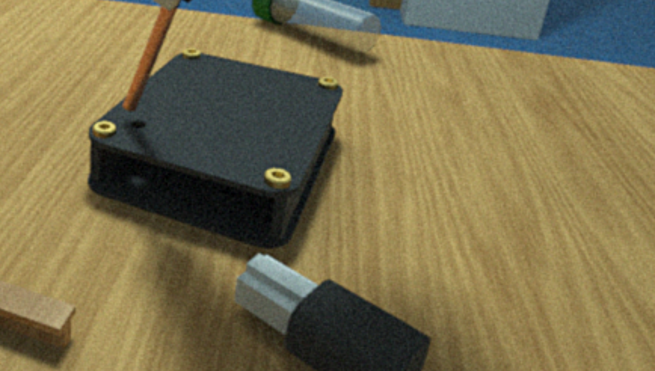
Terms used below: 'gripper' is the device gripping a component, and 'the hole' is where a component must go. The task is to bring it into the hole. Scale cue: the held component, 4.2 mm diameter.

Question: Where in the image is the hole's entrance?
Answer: [138, 124]
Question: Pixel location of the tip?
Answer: [129, 106]
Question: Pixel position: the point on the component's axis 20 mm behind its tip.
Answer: [150, 55]
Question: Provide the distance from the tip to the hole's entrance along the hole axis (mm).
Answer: 4.7
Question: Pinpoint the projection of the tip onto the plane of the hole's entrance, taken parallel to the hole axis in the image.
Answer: [129, 120]
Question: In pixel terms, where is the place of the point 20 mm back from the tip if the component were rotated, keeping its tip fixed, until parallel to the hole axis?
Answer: [132, 43]
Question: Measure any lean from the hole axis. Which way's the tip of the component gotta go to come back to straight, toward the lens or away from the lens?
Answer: Toward
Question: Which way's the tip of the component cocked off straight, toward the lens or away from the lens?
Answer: Away
